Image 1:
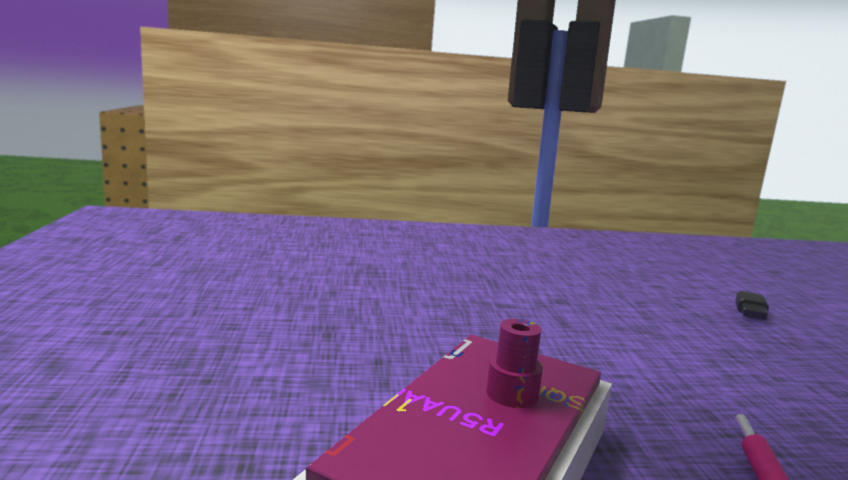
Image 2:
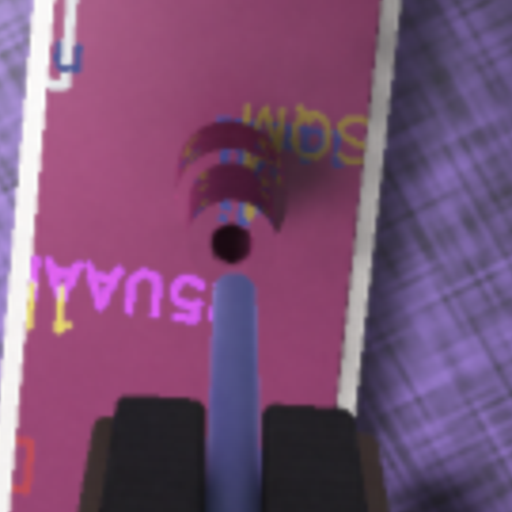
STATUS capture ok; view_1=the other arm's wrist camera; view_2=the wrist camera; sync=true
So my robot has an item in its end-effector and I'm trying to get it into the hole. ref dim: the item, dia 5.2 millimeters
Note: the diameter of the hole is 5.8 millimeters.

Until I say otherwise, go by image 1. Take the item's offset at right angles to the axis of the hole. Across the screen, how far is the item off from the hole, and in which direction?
1.7 mm to the right
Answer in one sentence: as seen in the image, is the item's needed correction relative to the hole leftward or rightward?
Its needed correction is leftward.
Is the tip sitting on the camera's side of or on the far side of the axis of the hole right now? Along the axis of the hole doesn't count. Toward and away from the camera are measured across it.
far side
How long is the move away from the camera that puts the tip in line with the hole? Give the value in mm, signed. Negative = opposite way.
-9.2
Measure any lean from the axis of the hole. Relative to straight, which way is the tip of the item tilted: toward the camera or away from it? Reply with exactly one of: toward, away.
toward
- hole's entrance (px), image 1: (520, 326)
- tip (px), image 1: (539, 225)
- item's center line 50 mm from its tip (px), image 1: (559, 58)
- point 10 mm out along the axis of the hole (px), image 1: (524, 296)
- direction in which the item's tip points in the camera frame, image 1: [-0.07, 0.97, 0.23]
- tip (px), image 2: (234, 293)
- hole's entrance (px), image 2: (231, 244)
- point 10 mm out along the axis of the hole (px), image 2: (233, 281)
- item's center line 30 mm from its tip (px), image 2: (234, 446)
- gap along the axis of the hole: 30.5 mm
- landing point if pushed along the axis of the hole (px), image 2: (231, 180)
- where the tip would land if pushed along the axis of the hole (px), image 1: (527, 316)
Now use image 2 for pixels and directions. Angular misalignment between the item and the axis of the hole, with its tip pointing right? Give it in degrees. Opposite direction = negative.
+1
